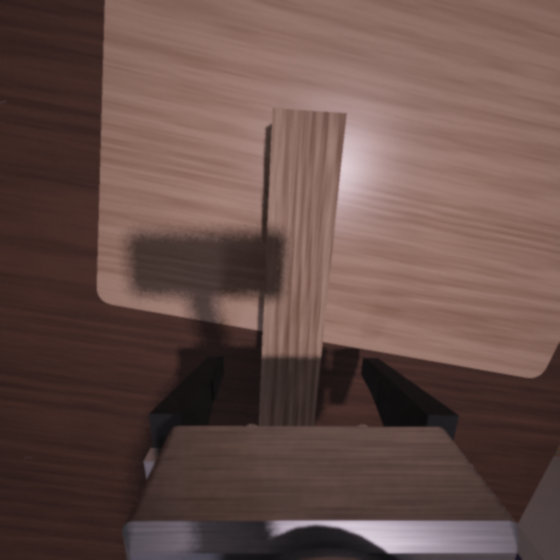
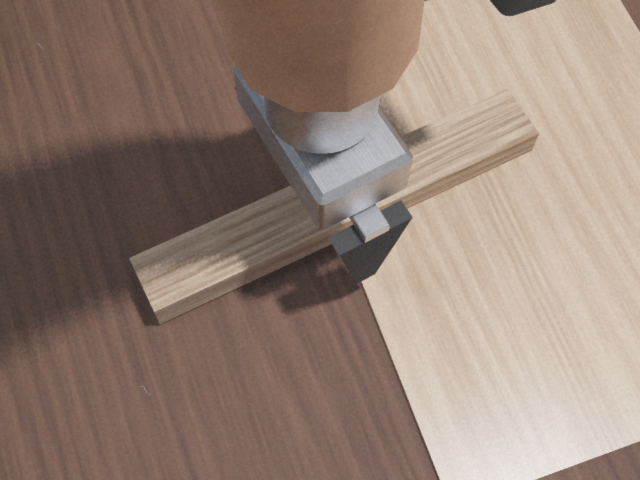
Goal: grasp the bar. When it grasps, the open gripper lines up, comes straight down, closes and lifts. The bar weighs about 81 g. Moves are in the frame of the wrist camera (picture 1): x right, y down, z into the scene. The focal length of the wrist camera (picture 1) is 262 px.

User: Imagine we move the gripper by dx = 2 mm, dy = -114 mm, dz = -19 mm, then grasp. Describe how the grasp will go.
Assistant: It's held firmly, and lifts cleanly.

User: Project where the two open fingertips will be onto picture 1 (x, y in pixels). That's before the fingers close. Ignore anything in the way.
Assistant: (218, 141) and (376, 144)

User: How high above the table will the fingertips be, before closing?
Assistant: 8 mm

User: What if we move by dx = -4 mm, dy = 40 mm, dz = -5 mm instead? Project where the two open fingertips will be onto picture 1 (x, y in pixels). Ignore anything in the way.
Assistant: (213, 441) and (355, 442)
